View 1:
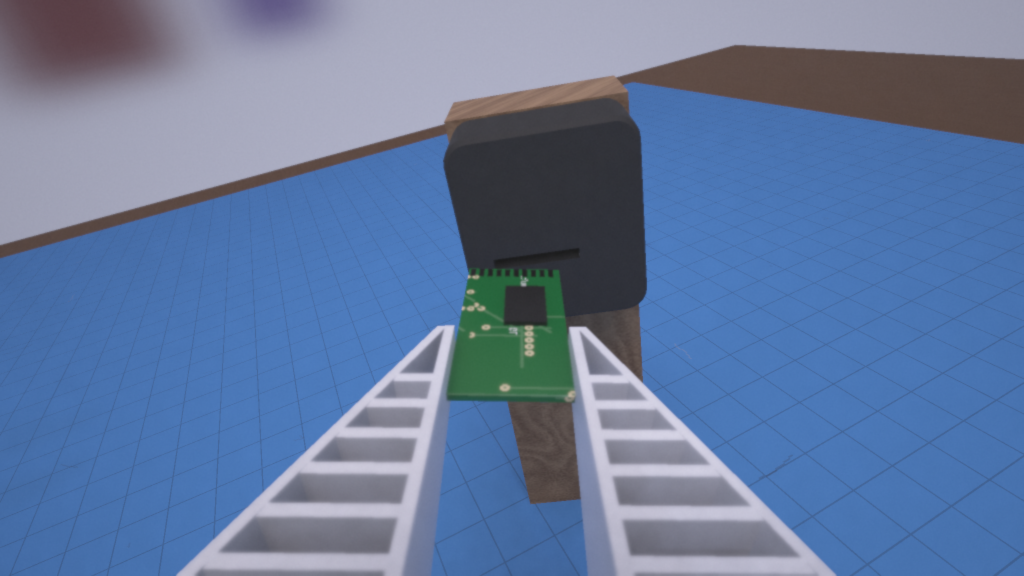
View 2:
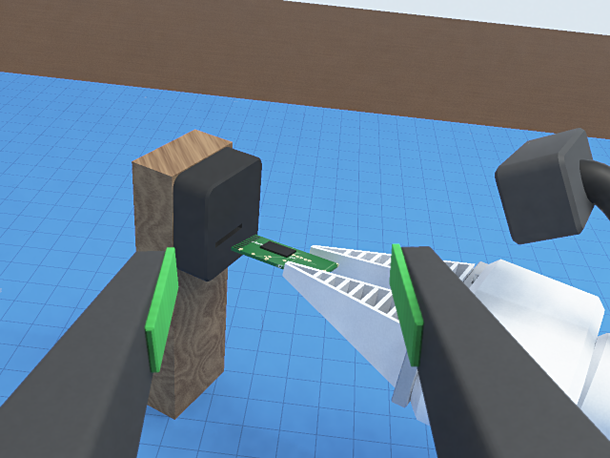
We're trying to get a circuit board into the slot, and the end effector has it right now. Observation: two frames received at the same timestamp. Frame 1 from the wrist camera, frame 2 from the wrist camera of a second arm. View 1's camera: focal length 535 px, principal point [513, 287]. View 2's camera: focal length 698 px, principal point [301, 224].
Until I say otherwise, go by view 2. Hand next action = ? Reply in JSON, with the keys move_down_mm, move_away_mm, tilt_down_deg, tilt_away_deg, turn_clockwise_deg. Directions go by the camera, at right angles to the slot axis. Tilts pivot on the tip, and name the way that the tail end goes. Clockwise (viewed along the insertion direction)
{"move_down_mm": -0.3, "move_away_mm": 6.4, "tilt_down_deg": 2, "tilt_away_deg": 1, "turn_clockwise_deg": -10}
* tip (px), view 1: [514, 271]
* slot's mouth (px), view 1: [536, 258]
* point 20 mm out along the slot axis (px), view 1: [539, 300]
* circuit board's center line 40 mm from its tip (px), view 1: [511, 378]
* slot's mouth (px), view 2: [228, 235]
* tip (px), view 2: [243, 242]
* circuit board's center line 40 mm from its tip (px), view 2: [318, 269]
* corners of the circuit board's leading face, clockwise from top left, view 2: [230, 247], [255, 234], [255, 237], [230, 250]
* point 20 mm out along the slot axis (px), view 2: [263, 249]
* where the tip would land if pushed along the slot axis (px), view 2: [222, 233]
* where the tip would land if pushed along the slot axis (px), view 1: [514, 249]

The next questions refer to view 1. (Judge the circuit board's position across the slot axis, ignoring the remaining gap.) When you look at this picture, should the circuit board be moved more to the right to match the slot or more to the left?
right
